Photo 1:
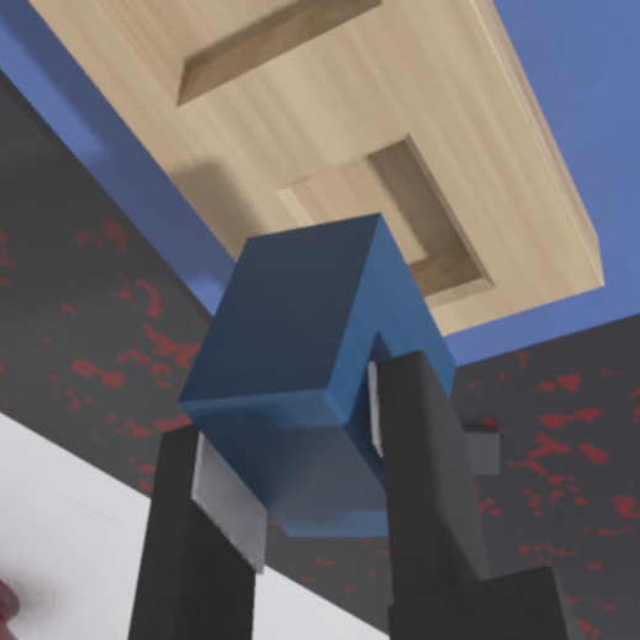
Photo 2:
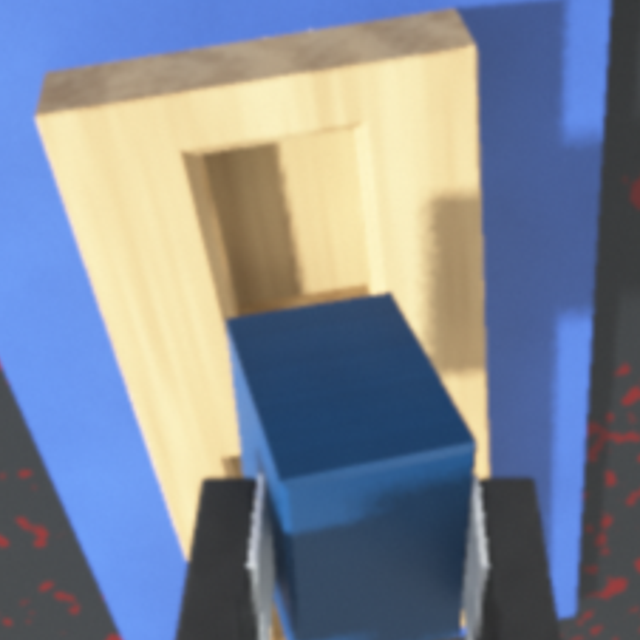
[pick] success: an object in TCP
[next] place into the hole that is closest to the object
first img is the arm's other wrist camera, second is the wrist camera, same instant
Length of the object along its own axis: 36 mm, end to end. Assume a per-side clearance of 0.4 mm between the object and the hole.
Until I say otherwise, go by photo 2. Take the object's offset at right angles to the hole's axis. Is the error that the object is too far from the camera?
Yes
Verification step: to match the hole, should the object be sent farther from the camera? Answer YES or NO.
NO
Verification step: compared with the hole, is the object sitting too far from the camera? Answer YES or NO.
YES
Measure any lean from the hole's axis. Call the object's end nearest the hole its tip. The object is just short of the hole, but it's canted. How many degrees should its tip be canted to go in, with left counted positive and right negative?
-9°
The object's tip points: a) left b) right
a
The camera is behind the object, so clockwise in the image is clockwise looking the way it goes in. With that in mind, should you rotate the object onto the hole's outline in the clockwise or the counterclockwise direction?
Rotate it in the counterclockwise direction.
